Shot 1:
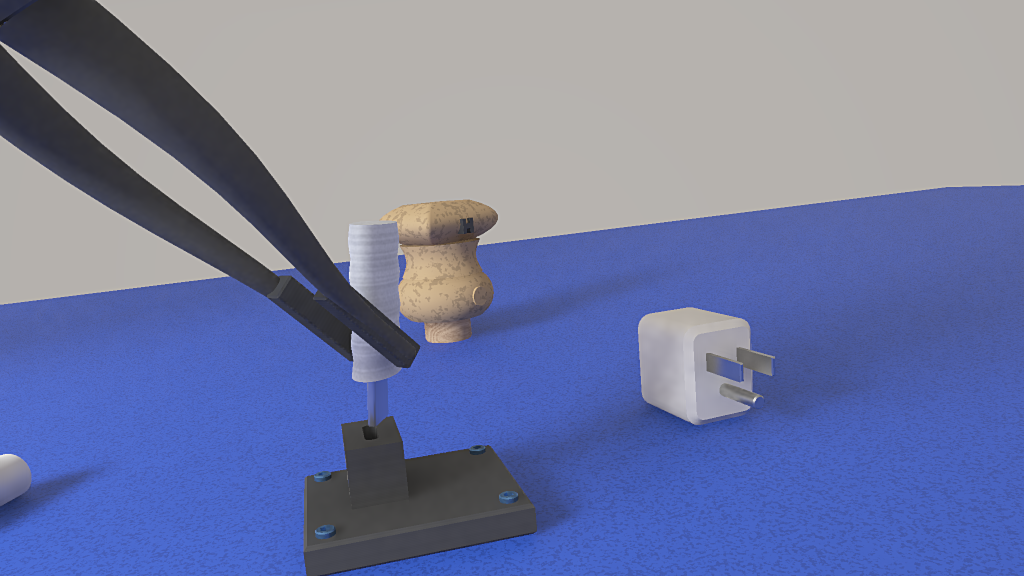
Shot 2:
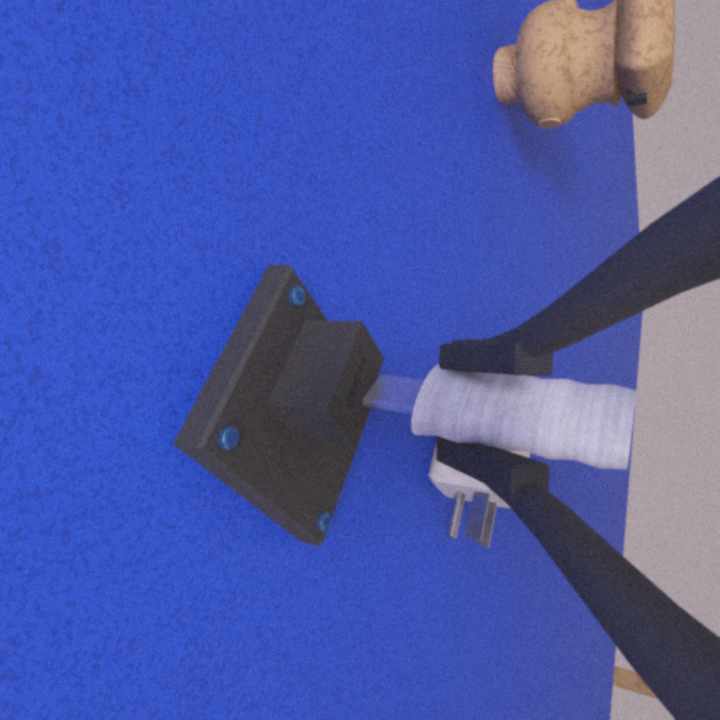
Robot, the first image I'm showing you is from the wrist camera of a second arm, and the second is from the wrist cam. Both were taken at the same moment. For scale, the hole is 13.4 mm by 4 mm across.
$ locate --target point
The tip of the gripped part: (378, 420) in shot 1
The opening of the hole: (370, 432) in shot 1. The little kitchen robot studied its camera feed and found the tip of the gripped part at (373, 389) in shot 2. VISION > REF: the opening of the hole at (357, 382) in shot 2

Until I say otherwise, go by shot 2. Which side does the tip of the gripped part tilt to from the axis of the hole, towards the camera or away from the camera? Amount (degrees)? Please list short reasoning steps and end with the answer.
Tip at (373, 389)
50 mm back along its center line: (603, 424)
If it were straight, that would be at (603, 408)
The difference has a component of 1.7 px away from the camera
At about 0.57 px/mm, that's 1.7 / 0.57 = 3.0 mm
Its tail end leans asin(3.0 / 50) = 3° that way, so its tip points towards the camera
Final answer: Towards, 3°
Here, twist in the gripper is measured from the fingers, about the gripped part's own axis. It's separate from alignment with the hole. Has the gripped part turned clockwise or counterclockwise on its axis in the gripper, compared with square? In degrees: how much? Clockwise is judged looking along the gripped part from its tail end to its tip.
Counterclockwise, 31°
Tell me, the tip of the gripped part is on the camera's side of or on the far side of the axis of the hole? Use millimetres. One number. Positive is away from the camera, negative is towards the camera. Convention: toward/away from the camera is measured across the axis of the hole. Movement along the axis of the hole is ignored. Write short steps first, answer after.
Shot 2: tip at (373, 389), hole at (357, 382)
Shot 1: tip at (378, 420), hole at (370, 432)
Let g be the gap along the axis, d the offset away from shot 2's camera, and s the offset downward in shot 2
s ≈ 1.4 mm
In shot 2 it looks 3.7 mm out along the axis: 0.87 g + 0.49 d = 3.7
In shot 1 it looks 2.6 mm across the axis (right is positive): 0.84 d + 0.55 s = 2.6
Solving: g = 3.0 mm, d = 2.2 mm
Final answer: +2.2
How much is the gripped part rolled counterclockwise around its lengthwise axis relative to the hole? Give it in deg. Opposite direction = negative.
-25
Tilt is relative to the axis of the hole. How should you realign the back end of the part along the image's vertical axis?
Tilt it up
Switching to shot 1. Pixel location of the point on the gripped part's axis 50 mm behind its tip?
(374, 241)
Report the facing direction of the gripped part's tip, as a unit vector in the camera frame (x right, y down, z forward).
[0.00, 0.99, 0.14]
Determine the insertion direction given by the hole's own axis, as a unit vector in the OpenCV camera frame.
[0.08, 0.99, 0.14]
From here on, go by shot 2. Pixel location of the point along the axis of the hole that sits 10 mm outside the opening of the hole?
(396, 385)
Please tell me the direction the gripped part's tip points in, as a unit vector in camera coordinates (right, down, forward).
[-0.89, -0.11, 0.44]
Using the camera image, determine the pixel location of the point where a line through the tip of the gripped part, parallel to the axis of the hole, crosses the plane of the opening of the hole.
(361, 388)
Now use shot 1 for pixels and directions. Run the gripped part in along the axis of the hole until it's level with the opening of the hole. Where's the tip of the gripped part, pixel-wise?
(379, 430)
